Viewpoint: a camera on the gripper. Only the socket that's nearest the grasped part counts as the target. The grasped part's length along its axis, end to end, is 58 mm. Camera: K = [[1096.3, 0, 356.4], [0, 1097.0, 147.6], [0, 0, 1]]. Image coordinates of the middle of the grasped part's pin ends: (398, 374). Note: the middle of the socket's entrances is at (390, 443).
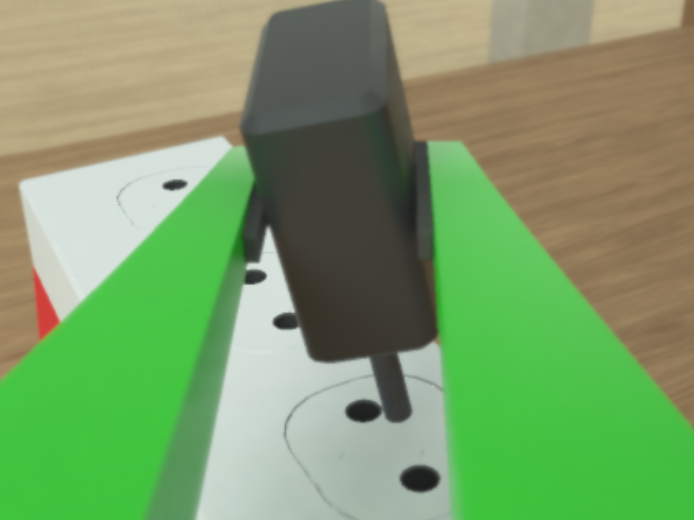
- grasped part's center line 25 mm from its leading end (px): (366, 247)
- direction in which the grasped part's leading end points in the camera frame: [0.21, 0.86, 0.47]
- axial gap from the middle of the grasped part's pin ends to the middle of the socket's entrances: 9.1 mm
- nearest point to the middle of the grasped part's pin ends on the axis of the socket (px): (388, 396)
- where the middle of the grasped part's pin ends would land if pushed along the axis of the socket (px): (399, 420)
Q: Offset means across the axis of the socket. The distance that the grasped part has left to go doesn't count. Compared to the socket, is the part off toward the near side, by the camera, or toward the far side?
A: Toward the far side, 5.8 mm.
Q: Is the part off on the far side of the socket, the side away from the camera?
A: Yes
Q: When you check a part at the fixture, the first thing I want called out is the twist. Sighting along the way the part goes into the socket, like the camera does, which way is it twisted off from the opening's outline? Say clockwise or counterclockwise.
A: clockwise
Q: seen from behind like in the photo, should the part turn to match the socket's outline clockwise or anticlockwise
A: anticlockwise
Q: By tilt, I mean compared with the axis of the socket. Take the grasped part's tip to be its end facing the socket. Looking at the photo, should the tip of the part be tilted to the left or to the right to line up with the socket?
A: To the left.
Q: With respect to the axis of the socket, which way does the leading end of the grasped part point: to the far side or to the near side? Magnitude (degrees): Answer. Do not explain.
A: 5° to the far side
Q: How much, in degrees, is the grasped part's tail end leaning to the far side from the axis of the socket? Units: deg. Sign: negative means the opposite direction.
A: -5
